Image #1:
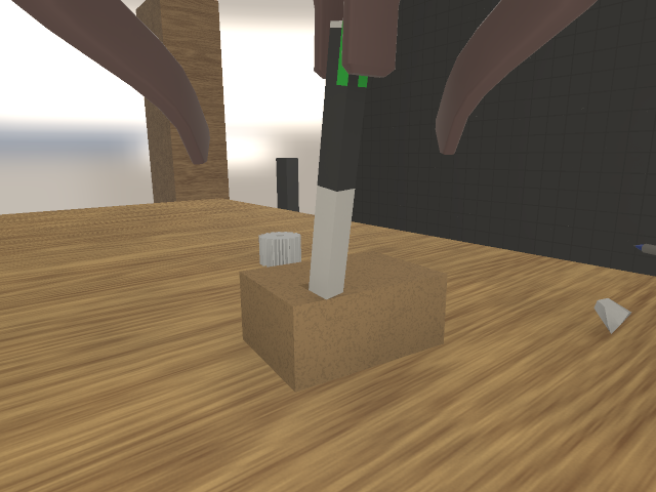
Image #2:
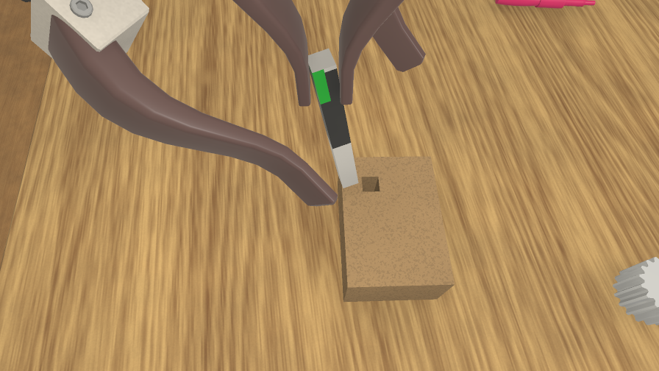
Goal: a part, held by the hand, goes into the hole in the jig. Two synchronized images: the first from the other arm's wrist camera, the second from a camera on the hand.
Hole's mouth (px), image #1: (314, 286)
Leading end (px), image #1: (325, 291)
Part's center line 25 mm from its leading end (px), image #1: (332, 222)
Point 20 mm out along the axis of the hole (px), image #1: (314, 233)
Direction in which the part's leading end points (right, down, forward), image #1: [-0.09, 0.93, 0.37]
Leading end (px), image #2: (348, 179)
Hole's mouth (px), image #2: (370, 184)
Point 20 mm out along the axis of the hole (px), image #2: (375, 164)
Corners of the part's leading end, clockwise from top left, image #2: (338, 175), (353, 169), (358, 183), (343, 188)
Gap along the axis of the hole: 1.7 mm
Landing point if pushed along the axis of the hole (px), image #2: (348, 180)
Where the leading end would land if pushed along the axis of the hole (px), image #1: (325, 295)
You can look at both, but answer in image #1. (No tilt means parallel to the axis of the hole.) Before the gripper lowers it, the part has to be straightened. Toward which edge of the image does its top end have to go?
Left
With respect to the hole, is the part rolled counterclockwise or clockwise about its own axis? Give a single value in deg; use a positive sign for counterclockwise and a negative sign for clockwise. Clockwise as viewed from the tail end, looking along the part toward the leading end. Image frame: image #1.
15
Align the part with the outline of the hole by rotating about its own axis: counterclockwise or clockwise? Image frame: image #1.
Clockwise
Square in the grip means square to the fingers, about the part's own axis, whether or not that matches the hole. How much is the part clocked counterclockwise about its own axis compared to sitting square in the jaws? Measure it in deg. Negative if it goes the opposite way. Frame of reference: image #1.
15
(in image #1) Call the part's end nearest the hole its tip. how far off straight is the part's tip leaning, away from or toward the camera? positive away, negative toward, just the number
+9°
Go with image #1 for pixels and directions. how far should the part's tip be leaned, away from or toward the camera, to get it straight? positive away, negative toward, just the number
-9°
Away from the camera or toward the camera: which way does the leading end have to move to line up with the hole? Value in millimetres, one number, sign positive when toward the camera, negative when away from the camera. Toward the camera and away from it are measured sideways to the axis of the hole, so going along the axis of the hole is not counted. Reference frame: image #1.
-11.3
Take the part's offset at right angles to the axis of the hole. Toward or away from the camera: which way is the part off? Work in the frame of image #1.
Toward the camera
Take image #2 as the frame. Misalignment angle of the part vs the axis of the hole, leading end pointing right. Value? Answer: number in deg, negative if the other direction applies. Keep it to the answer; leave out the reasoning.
10
